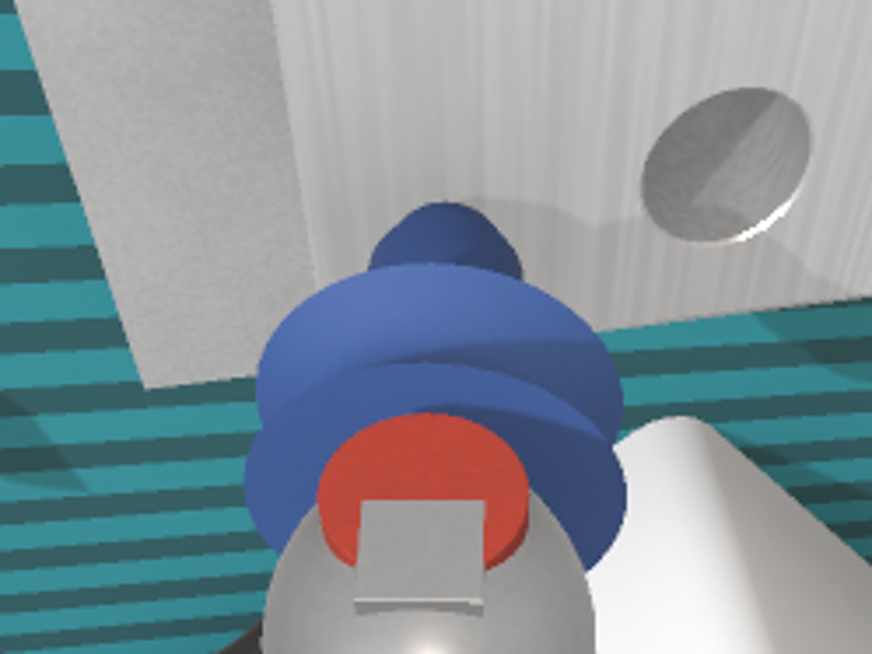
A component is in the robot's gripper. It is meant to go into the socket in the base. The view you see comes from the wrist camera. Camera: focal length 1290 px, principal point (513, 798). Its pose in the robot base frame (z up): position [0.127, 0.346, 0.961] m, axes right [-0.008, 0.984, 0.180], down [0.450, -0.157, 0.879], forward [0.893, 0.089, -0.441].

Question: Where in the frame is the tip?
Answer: (447, 248)
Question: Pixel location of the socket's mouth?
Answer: (727, 172)
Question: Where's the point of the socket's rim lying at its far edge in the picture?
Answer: (738, 238)
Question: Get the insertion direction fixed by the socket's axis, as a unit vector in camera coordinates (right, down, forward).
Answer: [-0.18, -0.88, 0.44]
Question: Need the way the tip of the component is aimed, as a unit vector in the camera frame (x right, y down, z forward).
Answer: [0.01, -0.89, 0.45]
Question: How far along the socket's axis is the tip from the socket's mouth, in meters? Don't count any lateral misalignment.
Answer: 0.0030 m
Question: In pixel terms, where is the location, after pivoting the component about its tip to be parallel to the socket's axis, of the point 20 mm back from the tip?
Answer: (485, 414)
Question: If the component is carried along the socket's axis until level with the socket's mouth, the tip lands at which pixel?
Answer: (442, 225)
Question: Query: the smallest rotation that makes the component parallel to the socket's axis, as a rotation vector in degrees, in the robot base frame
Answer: [-11, 0, 0]
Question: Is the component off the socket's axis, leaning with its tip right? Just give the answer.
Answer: Yes
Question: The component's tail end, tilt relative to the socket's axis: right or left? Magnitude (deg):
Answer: 10° left
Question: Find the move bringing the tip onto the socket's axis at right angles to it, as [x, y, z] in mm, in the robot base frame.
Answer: [-2.1, 26.5, 0.0]
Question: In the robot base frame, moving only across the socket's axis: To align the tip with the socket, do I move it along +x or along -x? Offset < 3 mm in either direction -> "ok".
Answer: ok
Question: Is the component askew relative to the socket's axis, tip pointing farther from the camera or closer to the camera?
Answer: Farther
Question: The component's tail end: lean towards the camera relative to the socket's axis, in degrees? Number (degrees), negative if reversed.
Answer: 3
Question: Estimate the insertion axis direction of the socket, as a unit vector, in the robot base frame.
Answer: [0.00, 0.00, -1.00]
